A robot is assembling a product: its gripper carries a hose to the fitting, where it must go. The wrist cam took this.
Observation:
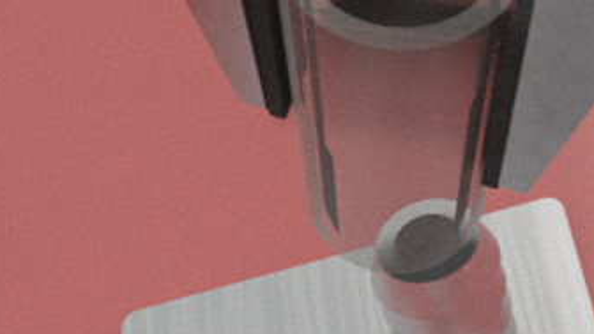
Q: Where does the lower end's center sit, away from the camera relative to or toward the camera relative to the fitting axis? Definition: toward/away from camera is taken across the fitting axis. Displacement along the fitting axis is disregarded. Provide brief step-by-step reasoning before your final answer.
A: Lower end at [396, 191], fitting at [427, 240]
Gap along the axis ≈ 7.3 mm
Pushed straight on, it lands at [408, 231]
Its miss has a component of 14.2 px away from the camera
Scale that way ≈ 5.9 px/mm
Offset = 14.2 / 5.9 = 2.4 mm
=> away
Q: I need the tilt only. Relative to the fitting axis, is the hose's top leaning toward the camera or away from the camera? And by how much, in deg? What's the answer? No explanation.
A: toward, 18 deg
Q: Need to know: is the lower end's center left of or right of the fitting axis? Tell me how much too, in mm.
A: left, 1.9 mm
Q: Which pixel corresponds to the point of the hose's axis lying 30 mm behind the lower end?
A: [400, 33]
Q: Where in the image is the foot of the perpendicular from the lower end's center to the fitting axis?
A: [415, 200]
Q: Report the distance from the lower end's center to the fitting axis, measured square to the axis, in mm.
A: 3.1 mm
